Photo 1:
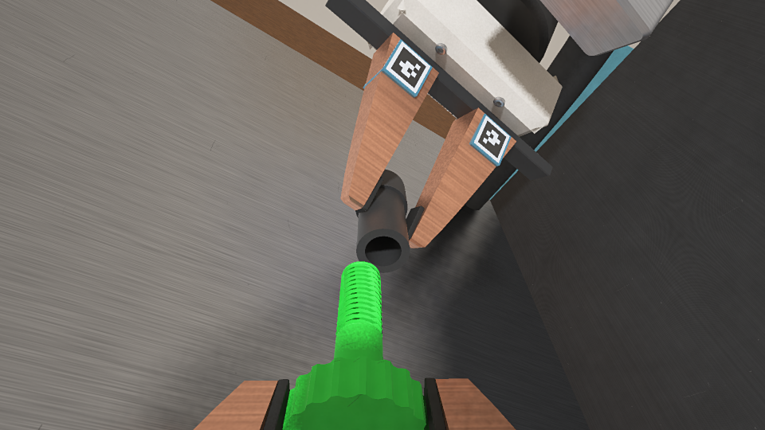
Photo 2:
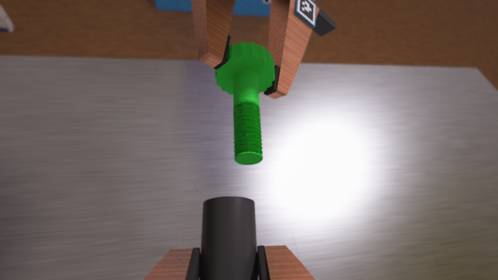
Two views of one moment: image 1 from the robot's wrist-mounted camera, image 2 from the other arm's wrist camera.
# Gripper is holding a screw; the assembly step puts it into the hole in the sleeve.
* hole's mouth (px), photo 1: [383, 251]
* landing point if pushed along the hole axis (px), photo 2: [250, 204]
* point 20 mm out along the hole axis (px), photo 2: [229, 153]

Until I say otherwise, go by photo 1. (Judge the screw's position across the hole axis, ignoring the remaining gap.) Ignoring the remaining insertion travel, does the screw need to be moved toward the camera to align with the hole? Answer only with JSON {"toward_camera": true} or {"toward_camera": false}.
{"toward_camera": false}

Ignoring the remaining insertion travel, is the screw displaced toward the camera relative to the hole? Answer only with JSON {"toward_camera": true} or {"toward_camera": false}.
{"toward_camera": true}
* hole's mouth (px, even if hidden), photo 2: [229, 203]
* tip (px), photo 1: [361, 276]

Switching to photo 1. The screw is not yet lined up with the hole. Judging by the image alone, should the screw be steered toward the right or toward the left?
Toward the right
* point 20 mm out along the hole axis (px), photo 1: [384, 289]
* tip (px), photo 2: [248, 159]
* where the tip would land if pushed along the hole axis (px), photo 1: [362, 243]
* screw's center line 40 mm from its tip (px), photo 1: [357, 391]

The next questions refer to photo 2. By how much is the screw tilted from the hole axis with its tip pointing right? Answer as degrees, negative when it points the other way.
+0.2
